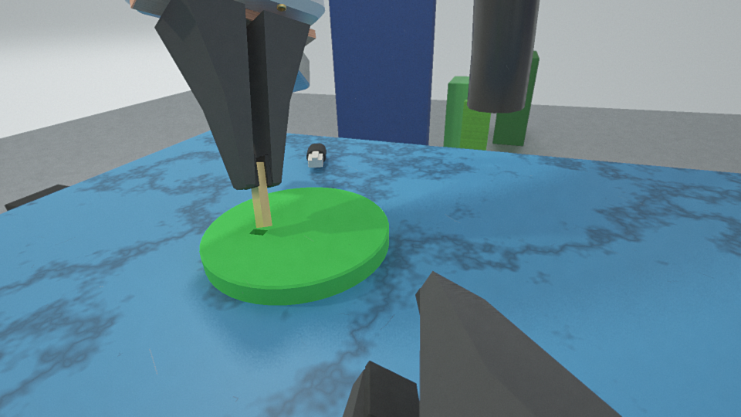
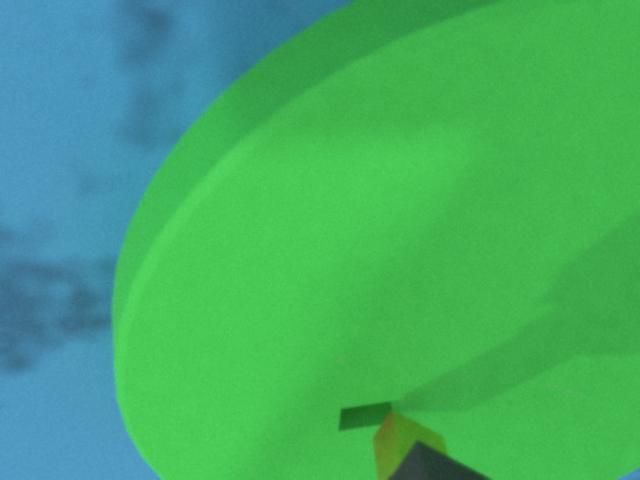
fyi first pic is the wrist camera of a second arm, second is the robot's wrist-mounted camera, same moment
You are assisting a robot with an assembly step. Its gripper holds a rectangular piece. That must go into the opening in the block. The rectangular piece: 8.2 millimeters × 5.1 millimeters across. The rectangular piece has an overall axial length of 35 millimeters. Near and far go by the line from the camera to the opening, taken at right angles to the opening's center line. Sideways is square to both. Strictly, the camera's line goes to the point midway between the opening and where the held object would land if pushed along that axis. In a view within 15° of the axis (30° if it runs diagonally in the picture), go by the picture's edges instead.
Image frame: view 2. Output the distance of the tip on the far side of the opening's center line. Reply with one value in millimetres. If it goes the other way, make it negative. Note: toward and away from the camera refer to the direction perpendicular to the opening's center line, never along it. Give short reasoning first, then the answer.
View 2: tip at (407, 437), opening at (369, 415)
View 1: tip at (264, 226), opening at (258, 232)
Let g be the gap along the axis, d the offset away from view 2's camera, and s the offset to the right in view 2
s ≈ 4.1 mm
In view 2 it looks 4.2 mm out along the axis: 0.84 g + 0.54 d - 0.01 s = 4.2
In view 1 it looks 2.2 mm out along the axis: 0.86 g - 0.48 d - 0.15 s = 2.2
Solving: g = 4.1 mm, d = 1.5 mm
Answer: +1.5
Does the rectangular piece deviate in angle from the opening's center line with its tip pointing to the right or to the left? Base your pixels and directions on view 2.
Right
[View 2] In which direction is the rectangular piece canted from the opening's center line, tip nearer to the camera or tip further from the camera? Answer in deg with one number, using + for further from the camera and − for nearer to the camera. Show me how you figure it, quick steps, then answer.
If it were straight, the rectangular piece would be seen about 59° from end-on
It's seen about 31° from end-on
Its tail end leans 59 - 31 = 28° nearer to the camera, so its tip points further from the camera
Answer: +28
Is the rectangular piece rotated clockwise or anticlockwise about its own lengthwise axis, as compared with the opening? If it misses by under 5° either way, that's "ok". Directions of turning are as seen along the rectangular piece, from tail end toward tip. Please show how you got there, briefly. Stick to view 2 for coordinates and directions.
Across its tip, its midline runs from (382, 423) to (433, 450)
Matched to the opening, that would run from (377, 436) to (437, 437)
So it's rolled about 30° clockwise
Answer: Clockwise
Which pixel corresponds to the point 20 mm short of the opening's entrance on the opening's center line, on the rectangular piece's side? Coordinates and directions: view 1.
(251, 199)
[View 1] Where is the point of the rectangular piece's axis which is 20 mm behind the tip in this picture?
(259, 190)
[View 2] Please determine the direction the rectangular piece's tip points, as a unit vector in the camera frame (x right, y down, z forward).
[0.00, -0.29, 0.96]
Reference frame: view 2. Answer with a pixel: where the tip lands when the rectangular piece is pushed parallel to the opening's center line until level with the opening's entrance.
(399, 412)
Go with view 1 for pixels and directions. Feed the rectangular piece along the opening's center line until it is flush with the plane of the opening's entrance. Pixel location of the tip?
(265, 233)
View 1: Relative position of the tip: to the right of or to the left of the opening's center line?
Right
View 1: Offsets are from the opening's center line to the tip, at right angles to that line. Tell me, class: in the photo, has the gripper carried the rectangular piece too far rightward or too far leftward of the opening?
It has carried it too far rightward.
